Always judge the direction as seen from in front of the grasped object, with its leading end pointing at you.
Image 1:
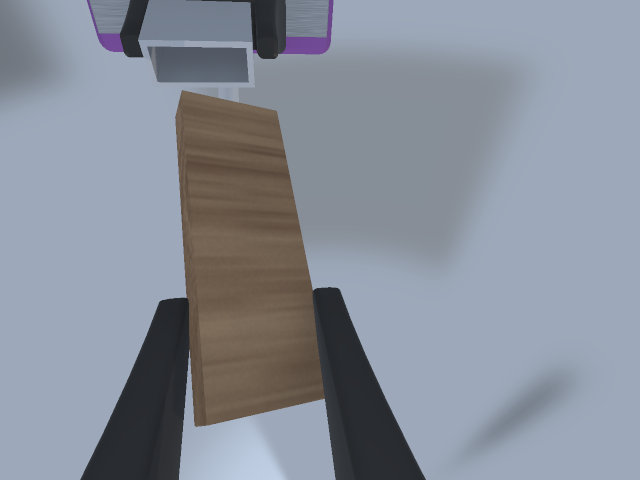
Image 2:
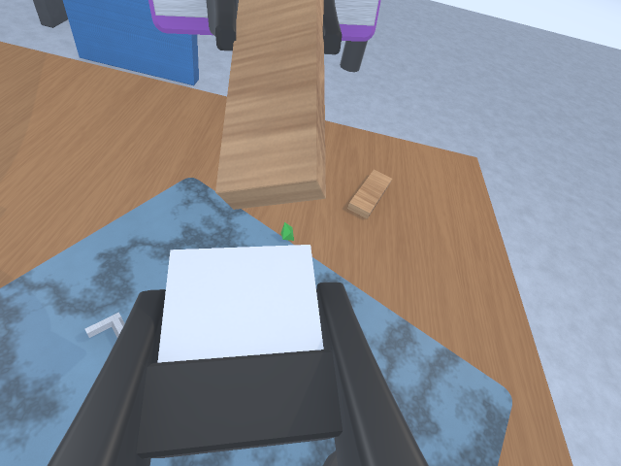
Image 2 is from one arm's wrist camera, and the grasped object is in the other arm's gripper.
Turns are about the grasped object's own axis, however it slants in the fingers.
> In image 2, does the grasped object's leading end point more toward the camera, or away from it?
toward
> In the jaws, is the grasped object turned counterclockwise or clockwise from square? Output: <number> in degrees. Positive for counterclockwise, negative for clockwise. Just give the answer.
22
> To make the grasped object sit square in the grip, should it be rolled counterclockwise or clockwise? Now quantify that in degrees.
clockwise, 22°
